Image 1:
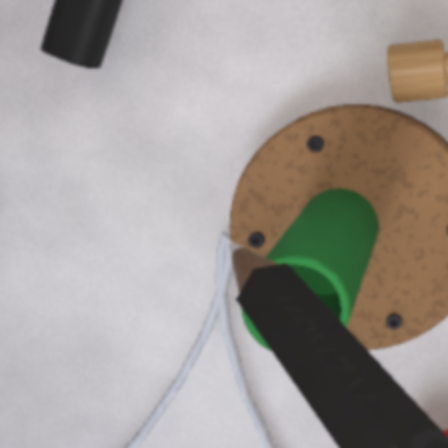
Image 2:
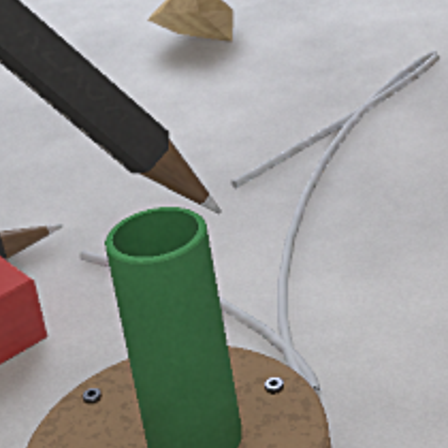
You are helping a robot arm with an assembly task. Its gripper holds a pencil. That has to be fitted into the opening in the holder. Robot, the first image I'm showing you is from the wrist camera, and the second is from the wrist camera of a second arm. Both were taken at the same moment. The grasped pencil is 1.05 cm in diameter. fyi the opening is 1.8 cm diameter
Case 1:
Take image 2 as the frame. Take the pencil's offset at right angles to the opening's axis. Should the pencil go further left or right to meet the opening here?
left

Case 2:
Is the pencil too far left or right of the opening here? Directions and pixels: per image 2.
right

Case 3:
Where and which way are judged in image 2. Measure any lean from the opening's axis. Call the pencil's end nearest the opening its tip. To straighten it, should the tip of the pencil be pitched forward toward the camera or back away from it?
The tip should be pitched forward toward the camera.

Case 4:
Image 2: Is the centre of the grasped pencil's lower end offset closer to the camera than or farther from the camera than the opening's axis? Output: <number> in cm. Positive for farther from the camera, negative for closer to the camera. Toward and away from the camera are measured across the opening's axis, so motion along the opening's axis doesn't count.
-1.2

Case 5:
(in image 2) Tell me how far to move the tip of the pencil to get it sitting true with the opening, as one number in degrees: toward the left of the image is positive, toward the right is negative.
34°
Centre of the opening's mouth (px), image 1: (295, 308)
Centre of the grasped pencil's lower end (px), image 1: (231, 245)
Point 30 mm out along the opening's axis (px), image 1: (249, 393)
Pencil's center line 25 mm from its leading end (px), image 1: (282, 308)
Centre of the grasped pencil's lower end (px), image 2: (219, 212)
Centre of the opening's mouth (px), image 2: (155, 232)
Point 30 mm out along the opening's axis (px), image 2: (130, 101)
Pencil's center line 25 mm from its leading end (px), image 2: (130, 135)
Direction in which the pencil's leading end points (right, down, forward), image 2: [0.65, 0.64, 0.40]
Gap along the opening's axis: 0.9 cm
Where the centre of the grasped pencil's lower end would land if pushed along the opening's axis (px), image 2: (226, 250)
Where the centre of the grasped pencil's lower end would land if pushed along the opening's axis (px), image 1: (246, 230)

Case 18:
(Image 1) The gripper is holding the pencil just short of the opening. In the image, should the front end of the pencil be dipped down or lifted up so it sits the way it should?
down

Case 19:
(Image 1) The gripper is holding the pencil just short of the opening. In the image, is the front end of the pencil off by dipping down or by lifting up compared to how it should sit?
up
